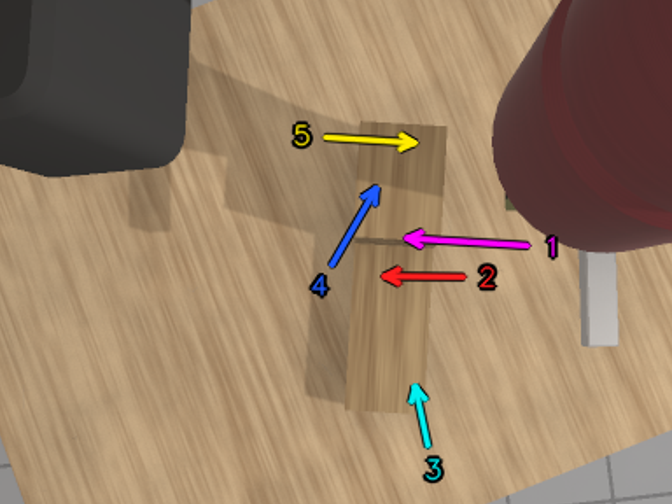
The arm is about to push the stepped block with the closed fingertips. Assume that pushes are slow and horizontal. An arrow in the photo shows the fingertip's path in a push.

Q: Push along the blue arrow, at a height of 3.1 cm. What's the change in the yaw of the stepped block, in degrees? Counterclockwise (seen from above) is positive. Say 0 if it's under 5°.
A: -24

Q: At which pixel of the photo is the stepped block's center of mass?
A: (394, 238)

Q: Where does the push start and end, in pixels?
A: From (331, 264) to (376, 188)
